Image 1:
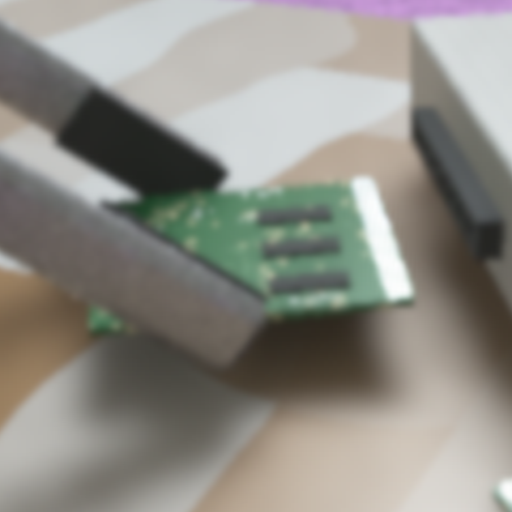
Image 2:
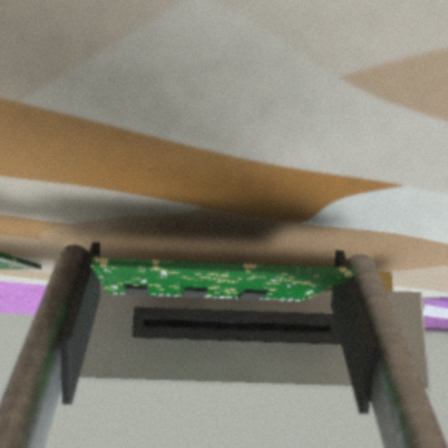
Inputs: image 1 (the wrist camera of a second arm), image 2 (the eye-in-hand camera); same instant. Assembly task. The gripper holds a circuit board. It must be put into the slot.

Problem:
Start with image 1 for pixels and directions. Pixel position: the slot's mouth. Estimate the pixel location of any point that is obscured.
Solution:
[440, 178]

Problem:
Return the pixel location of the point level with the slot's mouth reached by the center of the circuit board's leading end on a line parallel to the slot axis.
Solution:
[451, 231]

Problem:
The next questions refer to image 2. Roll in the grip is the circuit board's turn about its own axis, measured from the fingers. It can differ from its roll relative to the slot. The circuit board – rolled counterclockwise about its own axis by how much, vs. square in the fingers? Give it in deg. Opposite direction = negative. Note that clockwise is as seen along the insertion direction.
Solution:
0

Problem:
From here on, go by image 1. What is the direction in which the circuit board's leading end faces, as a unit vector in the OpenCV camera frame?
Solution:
[0.99, -0.08, 0.13]

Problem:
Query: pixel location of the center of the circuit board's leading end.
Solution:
[391, 237]

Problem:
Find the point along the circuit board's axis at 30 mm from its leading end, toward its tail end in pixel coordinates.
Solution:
[229, 251]

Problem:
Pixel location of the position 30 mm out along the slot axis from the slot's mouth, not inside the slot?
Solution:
[284, 190]

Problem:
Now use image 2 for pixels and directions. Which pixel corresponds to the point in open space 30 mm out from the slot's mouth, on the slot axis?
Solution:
[247, 320]

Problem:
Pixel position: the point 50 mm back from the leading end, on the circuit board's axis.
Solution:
[223, 269]

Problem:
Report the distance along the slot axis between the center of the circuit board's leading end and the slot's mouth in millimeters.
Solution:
11.4 mm

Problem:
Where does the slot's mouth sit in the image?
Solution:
[237, 325]

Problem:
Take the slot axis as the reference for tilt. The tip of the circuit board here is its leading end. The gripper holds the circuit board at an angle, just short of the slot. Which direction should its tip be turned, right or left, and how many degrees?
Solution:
Right, 2 degrees

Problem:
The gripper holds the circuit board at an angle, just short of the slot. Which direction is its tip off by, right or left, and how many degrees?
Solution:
Left, 2 degrees

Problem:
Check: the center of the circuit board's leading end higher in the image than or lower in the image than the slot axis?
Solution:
higher

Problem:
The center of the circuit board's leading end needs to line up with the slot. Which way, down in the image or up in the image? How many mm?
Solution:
down, 7.2 mm

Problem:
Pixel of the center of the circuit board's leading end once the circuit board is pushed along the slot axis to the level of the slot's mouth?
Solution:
[204, 297]

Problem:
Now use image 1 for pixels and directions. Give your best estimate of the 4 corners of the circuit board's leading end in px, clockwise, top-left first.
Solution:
[371, 180], [413, 296], [414, 304], [372, 187]

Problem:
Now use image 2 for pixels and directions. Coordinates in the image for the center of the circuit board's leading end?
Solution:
[205, 294]

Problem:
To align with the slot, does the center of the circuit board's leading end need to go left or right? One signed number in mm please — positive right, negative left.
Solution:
9.3
